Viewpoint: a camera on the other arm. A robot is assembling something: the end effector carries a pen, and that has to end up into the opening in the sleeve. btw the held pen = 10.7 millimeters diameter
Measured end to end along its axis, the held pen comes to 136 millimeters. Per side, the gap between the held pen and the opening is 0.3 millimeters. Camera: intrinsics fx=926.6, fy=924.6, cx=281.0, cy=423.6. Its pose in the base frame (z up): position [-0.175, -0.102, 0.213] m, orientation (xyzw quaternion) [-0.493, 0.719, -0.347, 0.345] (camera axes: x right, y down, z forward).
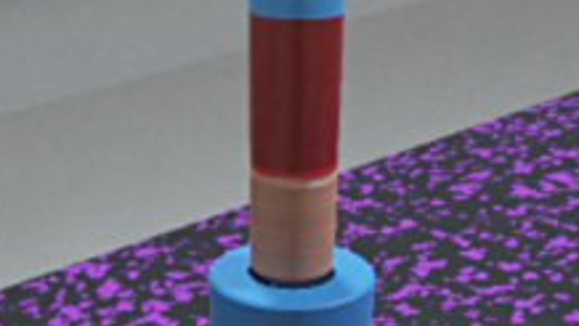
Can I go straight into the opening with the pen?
Yes. It's lined up and straight, so guide it straight in.
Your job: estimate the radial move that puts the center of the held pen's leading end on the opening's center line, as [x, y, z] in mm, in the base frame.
[0.0, 0.0, 0.0]
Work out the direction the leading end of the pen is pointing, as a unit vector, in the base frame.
[0.06, 0.15, -0.99]
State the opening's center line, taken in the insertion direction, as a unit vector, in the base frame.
[0.06, 0.15, -0.99]
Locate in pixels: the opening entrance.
[291, 271]
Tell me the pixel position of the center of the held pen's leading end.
[291, 269]
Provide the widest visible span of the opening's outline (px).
88 px
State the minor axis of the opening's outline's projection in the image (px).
36 px
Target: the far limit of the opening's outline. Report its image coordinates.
[291, 253]
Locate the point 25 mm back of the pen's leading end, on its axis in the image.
[295, 65]
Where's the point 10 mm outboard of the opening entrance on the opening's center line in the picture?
[293, 195]
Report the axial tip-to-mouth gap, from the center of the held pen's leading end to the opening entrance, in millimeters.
0.1 mm
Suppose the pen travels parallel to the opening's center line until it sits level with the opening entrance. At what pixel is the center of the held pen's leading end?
[291, 271]
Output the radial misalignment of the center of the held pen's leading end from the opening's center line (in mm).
0.0 mm
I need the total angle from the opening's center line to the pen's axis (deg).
0.0 degrees
